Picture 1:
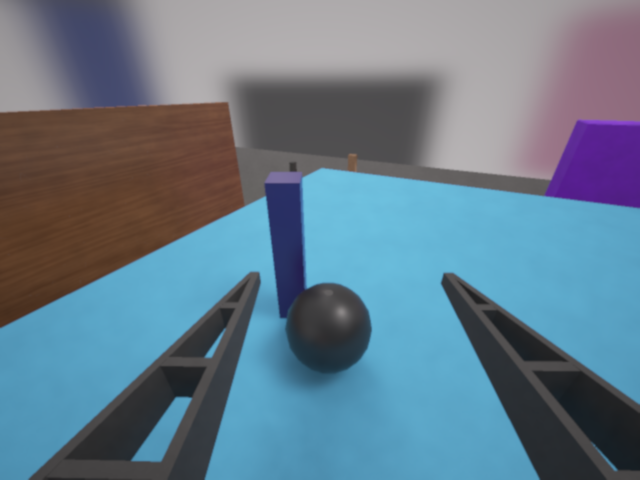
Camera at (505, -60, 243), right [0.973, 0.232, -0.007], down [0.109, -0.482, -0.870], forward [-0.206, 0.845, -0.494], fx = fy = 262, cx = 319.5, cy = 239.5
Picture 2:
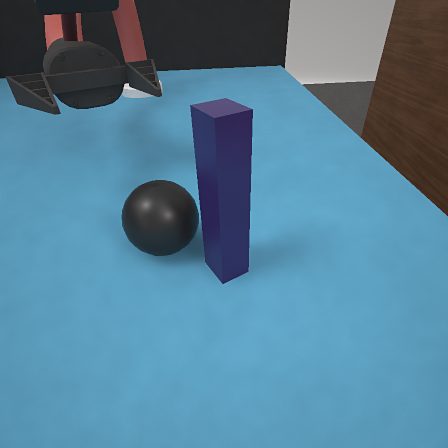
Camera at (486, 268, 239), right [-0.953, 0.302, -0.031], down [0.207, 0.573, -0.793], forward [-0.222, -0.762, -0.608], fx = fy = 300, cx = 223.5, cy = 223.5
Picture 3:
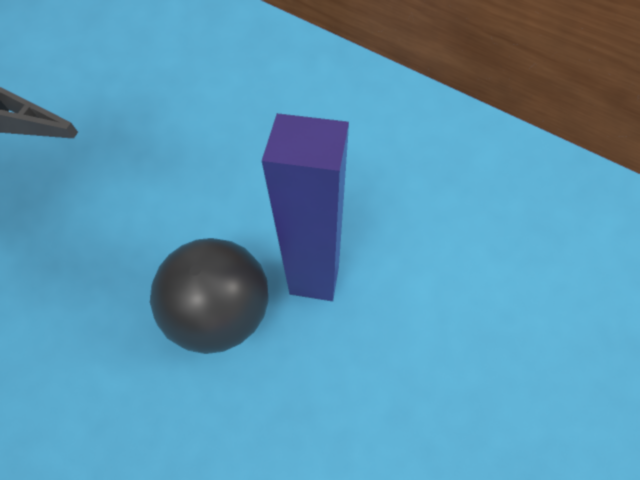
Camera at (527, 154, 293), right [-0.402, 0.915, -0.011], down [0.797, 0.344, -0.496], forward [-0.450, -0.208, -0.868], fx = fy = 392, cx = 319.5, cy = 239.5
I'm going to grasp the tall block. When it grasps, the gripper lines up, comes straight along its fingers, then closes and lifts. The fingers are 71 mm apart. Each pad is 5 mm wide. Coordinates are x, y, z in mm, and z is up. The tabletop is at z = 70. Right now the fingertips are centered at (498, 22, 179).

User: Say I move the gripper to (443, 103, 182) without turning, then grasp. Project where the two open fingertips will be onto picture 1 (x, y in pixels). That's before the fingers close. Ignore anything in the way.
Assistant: (236, 193) and (339, 193)

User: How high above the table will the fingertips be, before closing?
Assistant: 112 mm

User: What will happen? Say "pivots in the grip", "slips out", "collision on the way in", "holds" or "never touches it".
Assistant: holds

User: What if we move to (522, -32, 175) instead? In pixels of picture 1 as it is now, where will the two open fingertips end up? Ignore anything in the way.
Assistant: (258, 466) and (605, 473)

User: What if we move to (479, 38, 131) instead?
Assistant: (251, 325) and (380, 326)

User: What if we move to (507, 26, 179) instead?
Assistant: (286, 275) and (466, 276)

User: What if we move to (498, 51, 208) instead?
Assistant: (280, 184) and (446, 184)

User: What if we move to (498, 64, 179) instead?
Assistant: (293, 230) and (429, 230)

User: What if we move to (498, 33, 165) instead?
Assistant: (273, 288) and (430, 289)

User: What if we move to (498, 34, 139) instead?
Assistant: (279, 327) and (420, 328)
